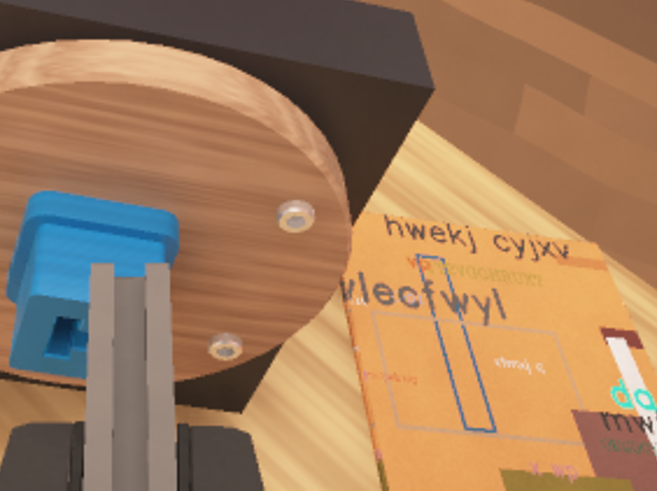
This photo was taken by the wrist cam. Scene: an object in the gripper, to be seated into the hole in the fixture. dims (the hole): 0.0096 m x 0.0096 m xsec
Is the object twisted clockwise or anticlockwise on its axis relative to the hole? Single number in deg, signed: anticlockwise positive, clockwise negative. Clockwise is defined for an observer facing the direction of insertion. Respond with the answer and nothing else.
13

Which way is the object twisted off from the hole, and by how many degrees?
Counterclockwise, 13°

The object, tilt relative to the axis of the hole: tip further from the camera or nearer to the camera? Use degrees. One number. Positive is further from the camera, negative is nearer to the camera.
-1

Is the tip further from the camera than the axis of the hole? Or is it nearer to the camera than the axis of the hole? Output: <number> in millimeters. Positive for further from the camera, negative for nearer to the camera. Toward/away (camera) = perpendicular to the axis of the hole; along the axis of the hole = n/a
-26.4

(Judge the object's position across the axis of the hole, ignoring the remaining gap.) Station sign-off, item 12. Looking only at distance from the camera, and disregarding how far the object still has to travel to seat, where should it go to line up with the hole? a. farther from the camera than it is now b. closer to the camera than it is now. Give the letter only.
a
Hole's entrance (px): [85, 342]
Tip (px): [129, 283]
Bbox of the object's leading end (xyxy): [94, 262, 165, 302]
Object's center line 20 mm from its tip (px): [129, 457]
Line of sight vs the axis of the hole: 59°
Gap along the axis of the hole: 8.2 mm
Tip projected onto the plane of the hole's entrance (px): [131, 225]
